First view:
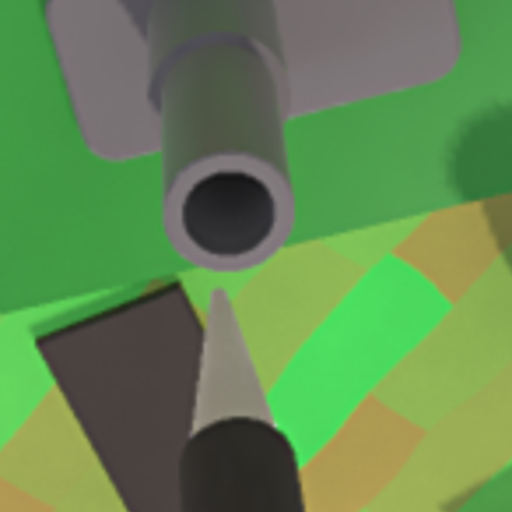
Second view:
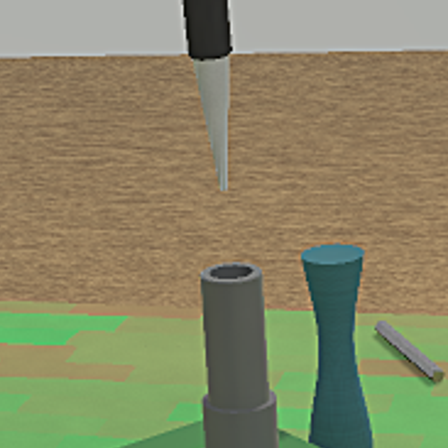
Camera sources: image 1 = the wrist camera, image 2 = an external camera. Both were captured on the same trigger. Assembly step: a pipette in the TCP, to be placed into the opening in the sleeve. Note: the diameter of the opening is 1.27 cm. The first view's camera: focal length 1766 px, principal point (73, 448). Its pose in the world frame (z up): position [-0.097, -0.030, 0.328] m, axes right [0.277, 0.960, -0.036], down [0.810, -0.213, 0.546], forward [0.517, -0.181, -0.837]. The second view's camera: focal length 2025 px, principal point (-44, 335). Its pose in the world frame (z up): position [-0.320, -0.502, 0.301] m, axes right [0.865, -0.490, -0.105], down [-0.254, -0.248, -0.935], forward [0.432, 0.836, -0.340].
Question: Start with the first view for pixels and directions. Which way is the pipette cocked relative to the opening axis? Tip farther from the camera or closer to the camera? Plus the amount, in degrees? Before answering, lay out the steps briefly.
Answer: If it were straight, the pipette would be seen about 28° from end-on
It's seen about 27° from end-on
Its tail end leans 28 - 27 = 1° closer to the camera, so its tip points farther from the camera
Final answer: Farther, 1 degree

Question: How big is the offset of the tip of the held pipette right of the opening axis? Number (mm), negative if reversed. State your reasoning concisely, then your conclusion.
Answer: Tip at (219, 295), opening at (228, 214)
Gap along the axis ≈ 25.8 mm
Pushed straight in, it lands at (212, 204)
Its miss has a component of 15.1 px left
Scale that way ≈ 7.44 px/mm
Offset = 15.1 / 7.44 = 2.0 mm
Final answer: -2.0

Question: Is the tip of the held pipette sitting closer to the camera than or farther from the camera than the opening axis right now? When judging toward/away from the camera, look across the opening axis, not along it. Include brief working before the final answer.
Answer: The first view: tip at (219, 295), opening at (228, 214)
The second view: tip at (223, 189), opening at (231, 272)
Let g be the gap along the axis, d the offset away from the first view's camera, and s the offset to the right in the first view
s ≈ -2.0 mm
In the first view it looks 9.6 mm out along the axis: 0.43 g + 0.9 d + 0.01 s = 9.6
In the second view it looks 23.6 mm out along the axis: 0.95 g + 0.14 d + 0.29 s = 23.6
Solving: g = 25.7 mm, d = -1.6 mm
Final answer: Closer
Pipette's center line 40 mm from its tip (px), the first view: (238, 469)
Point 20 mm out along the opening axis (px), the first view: (234, 283)
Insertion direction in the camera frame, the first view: [0.04, -0.55, 0.84]
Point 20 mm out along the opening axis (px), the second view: (226, 206)
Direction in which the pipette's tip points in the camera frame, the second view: [0.14, 0.93, 0.33]
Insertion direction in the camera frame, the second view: [0.11, 0.93, 0.34]
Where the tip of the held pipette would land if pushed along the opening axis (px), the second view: (229, 275)
